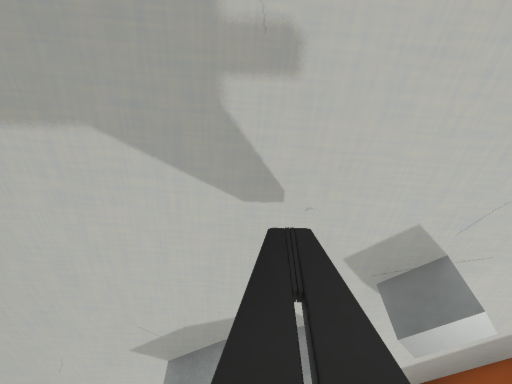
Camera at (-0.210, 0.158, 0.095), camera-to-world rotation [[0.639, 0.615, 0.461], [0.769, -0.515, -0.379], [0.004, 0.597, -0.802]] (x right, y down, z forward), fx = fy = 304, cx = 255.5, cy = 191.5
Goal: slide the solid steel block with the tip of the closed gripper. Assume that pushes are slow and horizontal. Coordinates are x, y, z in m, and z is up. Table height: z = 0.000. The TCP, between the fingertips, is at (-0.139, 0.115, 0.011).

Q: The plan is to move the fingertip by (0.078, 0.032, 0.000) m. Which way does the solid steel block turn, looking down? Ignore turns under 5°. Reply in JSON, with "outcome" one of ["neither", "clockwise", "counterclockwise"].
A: {"outcome": "clockwise"}

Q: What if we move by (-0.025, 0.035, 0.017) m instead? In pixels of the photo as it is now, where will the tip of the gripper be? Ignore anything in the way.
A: (347, 162)

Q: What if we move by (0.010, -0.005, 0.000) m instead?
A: (295, 251)
